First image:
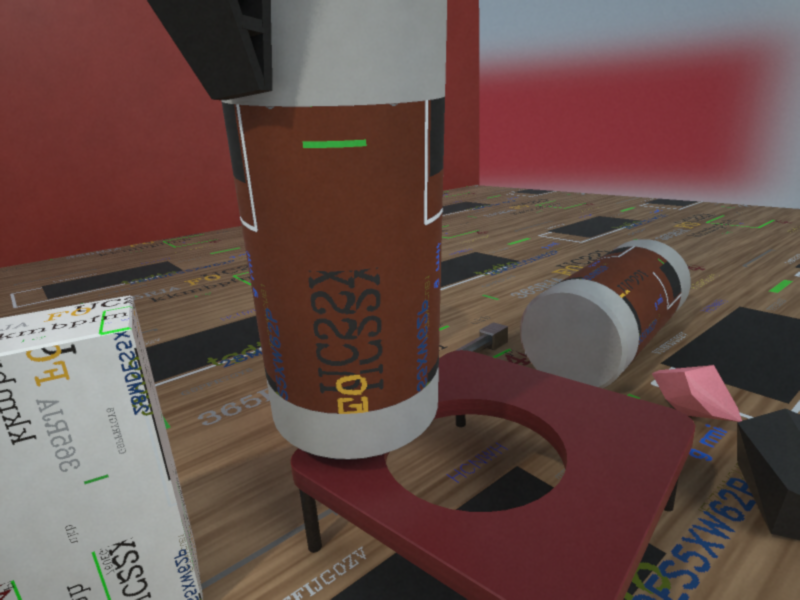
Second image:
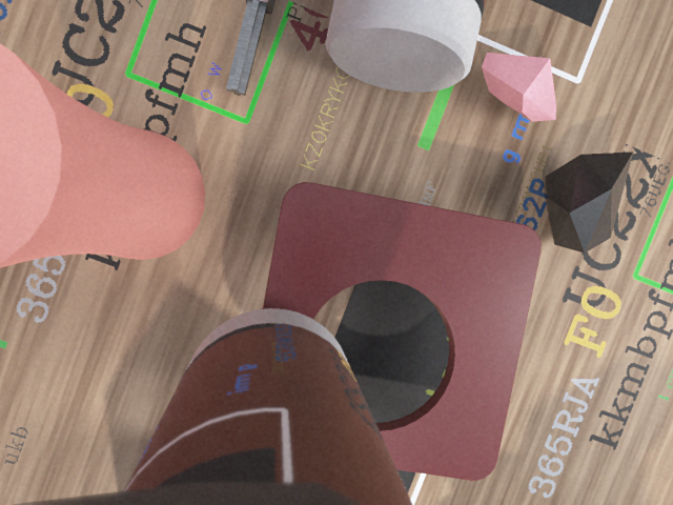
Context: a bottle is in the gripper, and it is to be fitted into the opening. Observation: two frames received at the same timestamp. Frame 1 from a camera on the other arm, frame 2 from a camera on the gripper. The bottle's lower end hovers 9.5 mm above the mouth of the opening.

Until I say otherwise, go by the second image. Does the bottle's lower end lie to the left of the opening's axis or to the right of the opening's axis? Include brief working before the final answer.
Leading end at (270, 385), opening at (380, 356)
Gap along the axis ≈ 9.5 mm
Pushed straight in, it lands at (272, 376)
Its miss has a component of 109.0 px to the left
Scale that way ≈ 2.57 px/mm
Offset = 109.0 / 2.57 = 42.4 mm
Answer: Left
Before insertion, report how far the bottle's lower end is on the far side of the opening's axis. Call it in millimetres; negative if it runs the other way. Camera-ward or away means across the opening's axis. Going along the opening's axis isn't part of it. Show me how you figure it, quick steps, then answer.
The second image: leading end at (270, 385), opening at (380, 356)
The first image: leading end at (356, 403), opening at (473, 445)
Let g be the gap along the axis, d the offset away from the second image's camera, and s the offset to the right in the second image
s ≈ -42.3 mm
In the second image it looks -9.9 mm out along the axis: 0.34 g + 0.87 d + 0.36 s = -9.9
In the first image it looks 13.0 mm out along the axis: 0.81 g - 0.57 d - 0.16 s = 13.0
Solving: g = 9.4 mm, d = 2.4 mm
Answer: 2.4
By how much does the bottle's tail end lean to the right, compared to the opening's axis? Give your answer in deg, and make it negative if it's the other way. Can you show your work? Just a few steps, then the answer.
Leading end at (270, 385)
30 mm back along its center line: (269, 431)
If it were straight, that would be at (259, 424)
The difference has a component of 8.4 px to the right
At about 3.47 px/mm, that's 8.4 / 3.47 = 2.4 mm
Its tail end leans asin(2.4 / 30) = 5° that way, so its leading end points to the left
Answer: 5
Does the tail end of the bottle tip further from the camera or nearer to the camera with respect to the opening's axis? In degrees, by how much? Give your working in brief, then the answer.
Leading end at (270, 385)
30 mm back along its center line: (269, 431)
If it were straight, that would be at (259, 424)
The difference has a component of 8.7 px further from the camera
At about 3.35 px/mm, that's 8.7 / 3.35 = 2.6 mm
Its tail end leans asin(2.6 / 30) = 5° that way, so its leading end points nearer to the camera
Answer: Further, 5°
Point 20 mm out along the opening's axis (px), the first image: (472, 393)
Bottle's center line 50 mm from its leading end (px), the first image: (347, 275)
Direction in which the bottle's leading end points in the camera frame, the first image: [0.01, 0.90, 0.44]
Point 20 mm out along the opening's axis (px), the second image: (389, 374)
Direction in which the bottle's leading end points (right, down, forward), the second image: [-0.15, -0.13, 0.98]
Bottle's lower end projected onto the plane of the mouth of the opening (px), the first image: (358, 426)
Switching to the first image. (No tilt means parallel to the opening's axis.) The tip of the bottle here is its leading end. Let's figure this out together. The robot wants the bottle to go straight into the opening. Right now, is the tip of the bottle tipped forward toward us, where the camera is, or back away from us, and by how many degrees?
Back away from us, 6 degrees.
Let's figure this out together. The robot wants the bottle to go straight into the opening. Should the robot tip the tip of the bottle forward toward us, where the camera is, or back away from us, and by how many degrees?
Forward toward us, 6 degrees.
